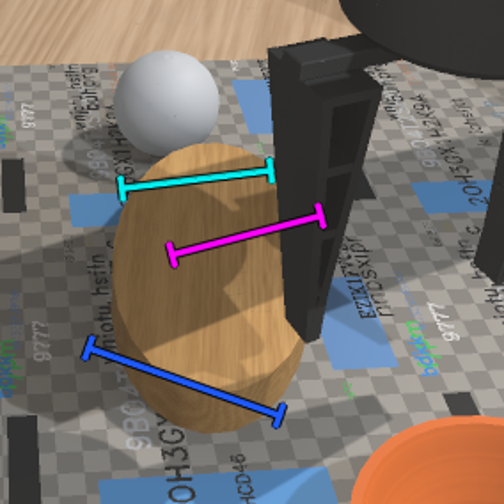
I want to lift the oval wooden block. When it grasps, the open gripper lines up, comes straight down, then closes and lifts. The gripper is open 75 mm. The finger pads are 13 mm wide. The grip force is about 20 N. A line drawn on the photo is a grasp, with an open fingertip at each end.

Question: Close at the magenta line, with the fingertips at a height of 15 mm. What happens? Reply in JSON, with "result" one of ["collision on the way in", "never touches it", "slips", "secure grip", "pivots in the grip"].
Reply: {"result": "collision on the way in"}
